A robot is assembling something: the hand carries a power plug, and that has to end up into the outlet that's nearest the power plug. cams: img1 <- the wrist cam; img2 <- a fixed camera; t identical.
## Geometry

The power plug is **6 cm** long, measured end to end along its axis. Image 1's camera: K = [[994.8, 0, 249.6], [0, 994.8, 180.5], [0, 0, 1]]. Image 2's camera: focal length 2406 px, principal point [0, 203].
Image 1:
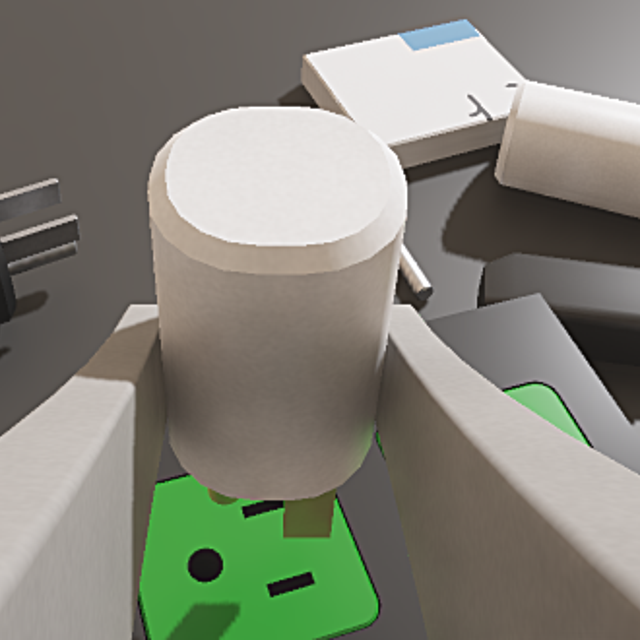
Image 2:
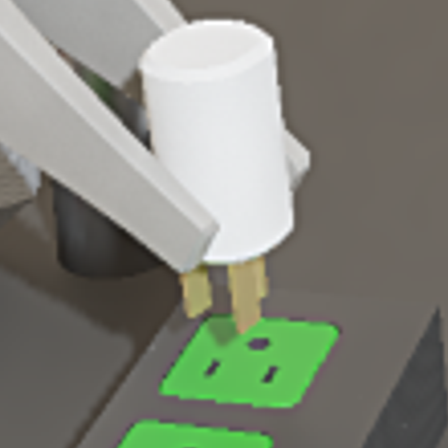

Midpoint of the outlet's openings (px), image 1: [243, 553]
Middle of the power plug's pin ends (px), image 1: [267, 491]
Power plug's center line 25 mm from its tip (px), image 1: [271, 382]
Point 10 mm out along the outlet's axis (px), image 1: [244, 519]
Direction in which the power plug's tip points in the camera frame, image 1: [-0.01, 0.74, 0.67]
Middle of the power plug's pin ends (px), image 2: [239, 308]
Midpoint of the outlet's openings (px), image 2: [249, 358]
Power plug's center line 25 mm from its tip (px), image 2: [225, 200]
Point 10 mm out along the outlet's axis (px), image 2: [244, 317]
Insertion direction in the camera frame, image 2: [0.16, 0.88, 0.45]
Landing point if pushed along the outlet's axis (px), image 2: [246, 367]
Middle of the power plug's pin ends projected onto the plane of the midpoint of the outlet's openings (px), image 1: [265, 543]

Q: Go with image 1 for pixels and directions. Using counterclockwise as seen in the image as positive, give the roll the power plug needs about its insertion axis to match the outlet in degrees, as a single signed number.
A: 17.1

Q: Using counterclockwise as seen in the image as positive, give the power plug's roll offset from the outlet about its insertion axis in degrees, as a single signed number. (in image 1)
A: -17.1

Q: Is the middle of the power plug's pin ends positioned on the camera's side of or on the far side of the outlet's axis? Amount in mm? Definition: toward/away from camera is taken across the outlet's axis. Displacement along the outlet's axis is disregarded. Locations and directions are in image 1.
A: 2 mm to the far side

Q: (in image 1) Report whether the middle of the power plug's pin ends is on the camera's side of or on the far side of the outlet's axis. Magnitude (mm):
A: 2 mm to the far side

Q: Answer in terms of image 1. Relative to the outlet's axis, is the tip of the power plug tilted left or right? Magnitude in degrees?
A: 0.0°

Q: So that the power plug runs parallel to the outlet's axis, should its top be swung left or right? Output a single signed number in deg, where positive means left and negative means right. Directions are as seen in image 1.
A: 0.0

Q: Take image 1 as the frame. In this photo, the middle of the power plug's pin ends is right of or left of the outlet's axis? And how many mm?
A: 3 mm right

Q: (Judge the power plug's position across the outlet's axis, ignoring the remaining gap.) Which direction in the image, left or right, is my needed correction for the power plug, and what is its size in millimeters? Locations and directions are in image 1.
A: Left, 3 mm
